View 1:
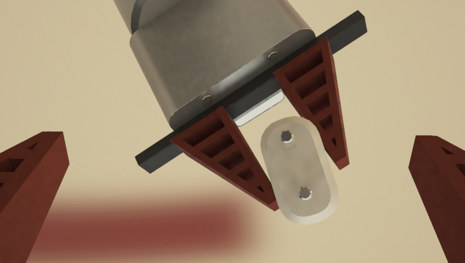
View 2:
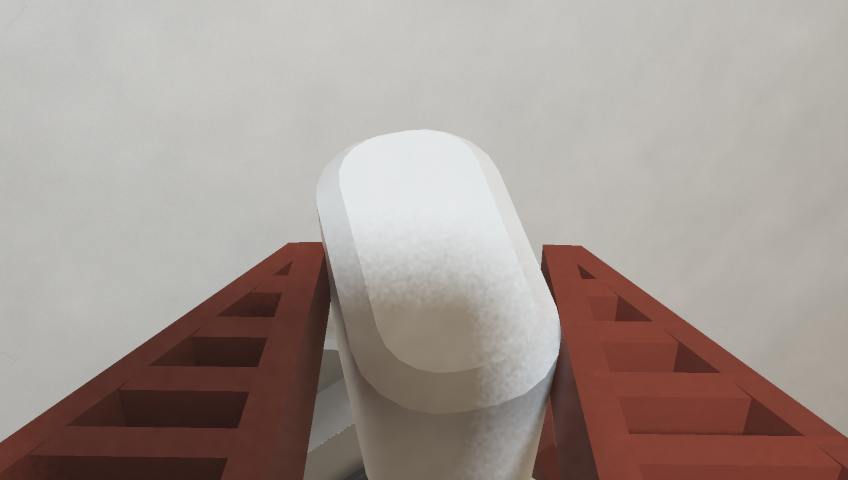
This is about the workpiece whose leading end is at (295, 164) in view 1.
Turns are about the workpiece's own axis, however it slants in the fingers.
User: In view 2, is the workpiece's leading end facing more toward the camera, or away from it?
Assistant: Away
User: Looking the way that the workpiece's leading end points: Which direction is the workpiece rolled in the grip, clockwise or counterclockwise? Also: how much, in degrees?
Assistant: Counterclockwise, 15°
